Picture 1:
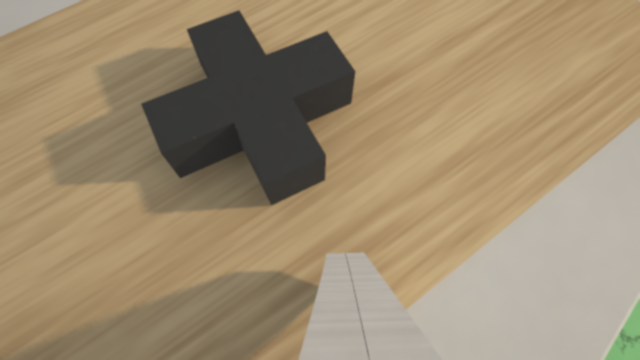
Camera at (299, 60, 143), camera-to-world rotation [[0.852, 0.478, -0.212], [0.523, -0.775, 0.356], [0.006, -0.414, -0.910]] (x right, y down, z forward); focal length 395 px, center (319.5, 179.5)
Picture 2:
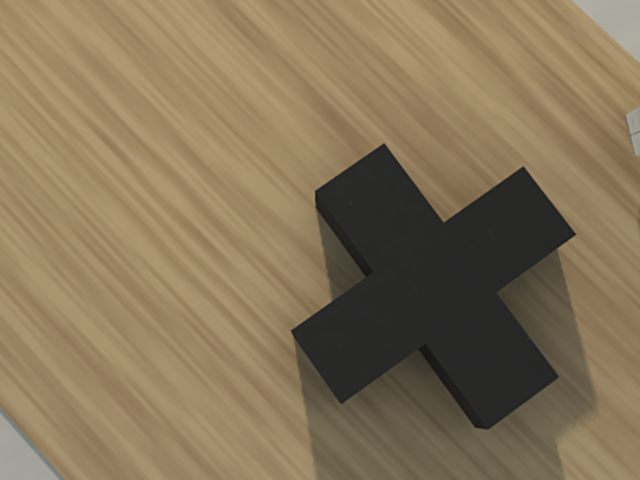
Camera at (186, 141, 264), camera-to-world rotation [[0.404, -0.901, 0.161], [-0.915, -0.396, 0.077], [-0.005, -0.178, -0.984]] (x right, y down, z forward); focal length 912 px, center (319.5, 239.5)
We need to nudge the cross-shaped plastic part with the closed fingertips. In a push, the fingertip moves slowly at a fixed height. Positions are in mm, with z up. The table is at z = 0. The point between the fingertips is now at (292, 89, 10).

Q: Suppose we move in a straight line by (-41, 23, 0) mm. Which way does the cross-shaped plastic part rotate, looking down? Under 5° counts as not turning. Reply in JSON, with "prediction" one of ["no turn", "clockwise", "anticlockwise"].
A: {"prediction": "no turn"}

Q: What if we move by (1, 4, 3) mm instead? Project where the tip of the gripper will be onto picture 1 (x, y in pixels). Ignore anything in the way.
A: (354, 258)

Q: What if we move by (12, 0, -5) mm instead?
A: (375, 290)

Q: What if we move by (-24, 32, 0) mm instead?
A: (333, 162)
